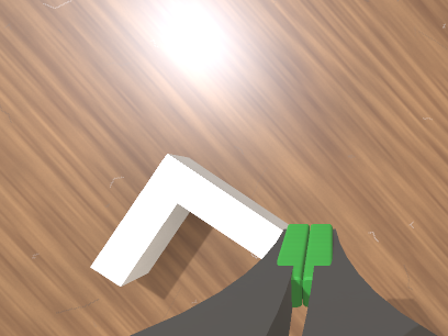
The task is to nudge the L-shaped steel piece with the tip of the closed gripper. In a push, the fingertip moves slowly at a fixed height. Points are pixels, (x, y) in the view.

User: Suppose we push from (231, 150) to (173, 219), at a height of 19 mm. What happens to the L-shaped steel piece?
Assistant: It slides, and turns counterclockwise by about 30° (seen from above).
